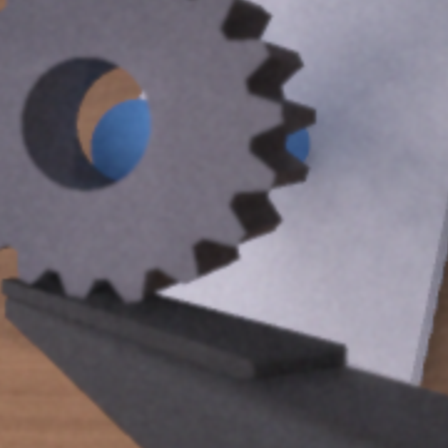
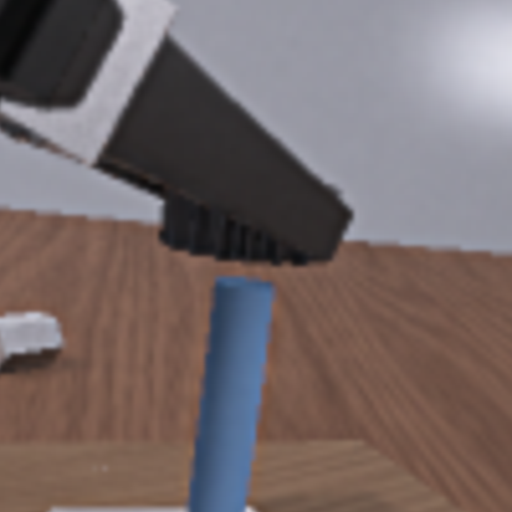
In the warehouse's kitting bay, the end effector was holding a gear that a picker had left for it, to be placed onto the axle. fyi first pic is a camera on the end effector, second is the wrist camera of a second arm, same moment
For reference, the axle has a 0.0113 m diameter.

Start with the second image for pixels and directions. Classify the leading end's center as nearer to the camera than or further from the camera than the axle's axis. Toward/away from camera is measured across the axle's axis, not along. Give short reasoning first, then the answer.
The second image: leading end at [246, 249], axle at [244, 282]
The first image: leading end at [134, 124], axle at [139, 149]
Let g be the gap along the axis, d the offset away from the second image's camera, and s the offset to the right in the second image
s ≈ -0.3 mm
In the second image it looks 6.2 mm out along the axis: 0.98 g + 0.18 d = 6.2
In the first image it looks -2.6 mm across the axis (down is positive): 0.81 d - 0.59 s = -2.6
Solving: g = 7.0 mm, d = -3.4 mm
Answer: nearer
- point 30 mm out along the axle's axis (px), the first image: [3, 155]
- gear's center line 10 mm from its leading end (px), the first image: [93, 124]
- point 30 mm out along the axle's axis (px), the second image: [261, 122]
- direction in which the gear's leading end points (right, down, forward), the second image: [-0.09, 0.99, 0.07]
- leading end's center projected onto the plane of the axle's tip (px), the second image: [242, 286]
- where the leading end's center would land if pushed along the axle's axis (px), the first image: [158, 125]
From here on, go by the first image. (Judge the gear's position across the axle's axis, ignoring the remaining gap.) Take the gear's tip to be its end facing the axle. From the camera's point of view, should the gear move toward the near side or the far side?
Toward the far side.
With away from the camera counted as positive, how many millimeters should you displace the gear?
2.2 mm
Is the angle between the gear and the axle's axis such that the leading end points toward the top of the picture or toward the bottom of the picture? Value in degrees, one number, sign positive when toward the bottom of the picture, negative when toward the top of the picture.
0
